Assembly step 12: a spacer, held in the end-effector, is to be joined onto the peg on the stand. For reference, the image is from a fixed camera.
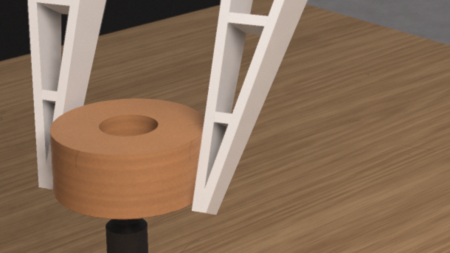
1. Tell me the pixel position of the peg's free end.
(126, 218)
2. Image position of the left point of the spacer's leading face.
(53, 191)
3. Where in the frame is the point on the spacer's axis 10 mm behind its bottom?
(129, 155)
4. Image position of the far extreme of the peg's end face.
(126, 212)
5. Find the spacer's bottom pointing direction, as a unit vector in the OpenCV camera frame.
[0.00, 0.95, 0.31]
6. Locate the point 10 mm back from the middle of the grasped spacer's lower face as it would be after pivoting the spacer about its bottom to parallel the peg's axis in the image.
(129, 155)
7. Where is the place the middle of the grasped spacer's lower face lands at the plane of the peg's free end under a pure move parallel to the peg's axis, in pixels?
(132, 223)
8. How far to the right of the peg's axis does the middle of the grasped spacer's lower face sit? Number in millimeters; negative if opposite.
1.8
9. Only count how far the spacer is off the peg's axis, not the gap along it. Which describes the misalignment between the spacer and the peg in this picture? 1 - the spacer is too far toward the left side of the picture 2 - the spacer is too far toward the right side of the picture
2
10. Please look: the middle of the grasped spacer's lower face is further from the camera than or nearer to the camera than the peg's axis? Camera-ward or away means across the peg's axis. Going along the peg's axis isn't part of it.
nearer
